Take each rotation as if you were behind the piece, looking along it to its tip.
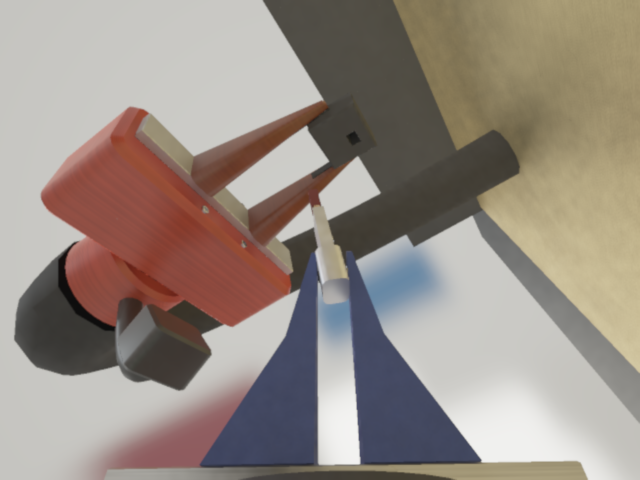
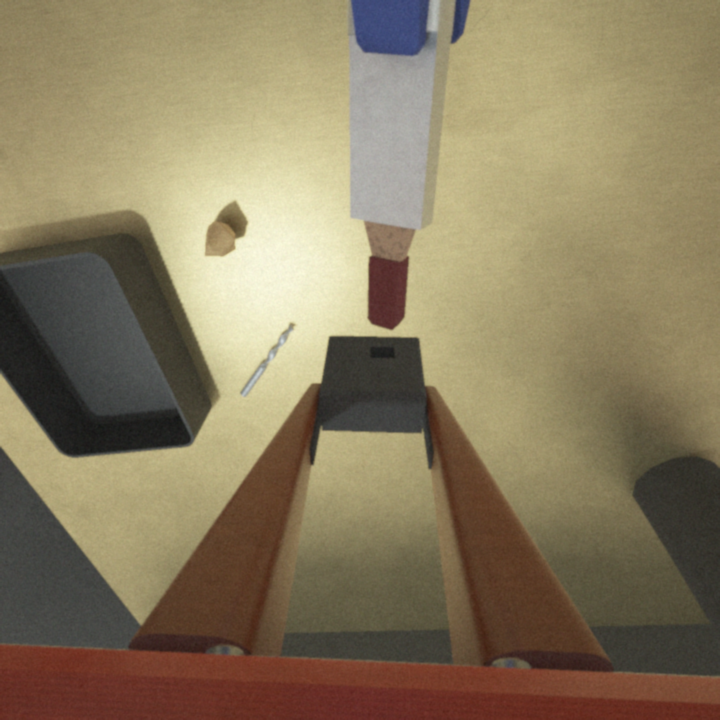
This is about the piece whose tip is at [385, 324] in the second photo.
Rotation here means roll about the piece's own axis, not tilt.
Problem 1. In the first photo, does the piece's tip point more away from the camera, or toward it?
away
